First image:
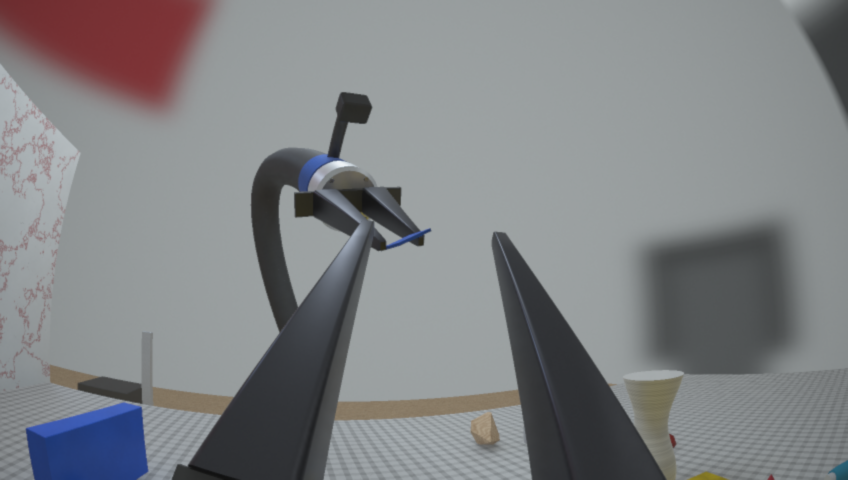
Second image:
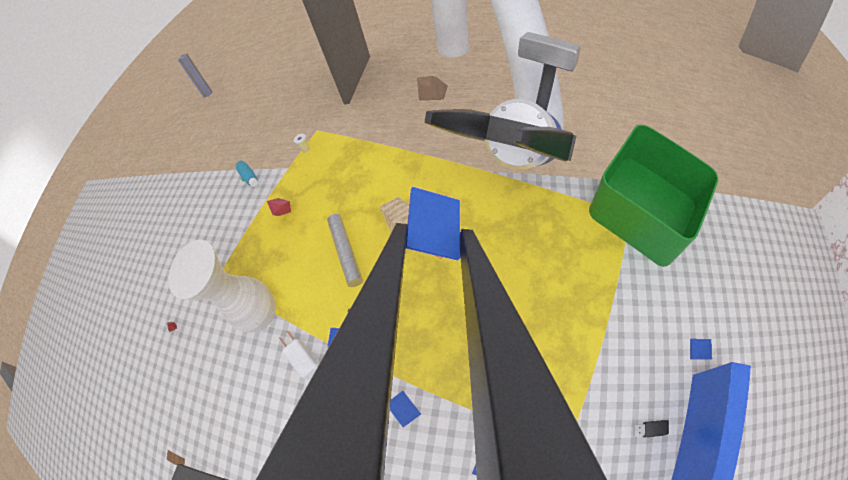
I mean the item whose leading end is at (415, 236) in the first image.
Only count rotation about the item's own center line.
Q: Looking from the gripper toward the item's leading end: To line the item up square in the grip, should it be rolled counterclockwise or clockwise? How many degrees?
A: Counterclockwise, 17°
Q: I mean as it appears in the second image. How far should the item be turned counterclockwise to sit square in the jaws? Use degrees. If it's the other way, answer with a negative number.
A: +17
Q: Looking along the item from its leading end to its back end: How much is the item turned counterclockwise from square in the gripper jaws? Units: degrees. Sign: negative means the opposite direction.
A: +17
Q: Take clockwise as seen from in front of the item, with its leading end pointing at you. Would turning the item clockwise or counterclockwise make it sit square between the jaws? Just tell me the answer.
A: Clockwise
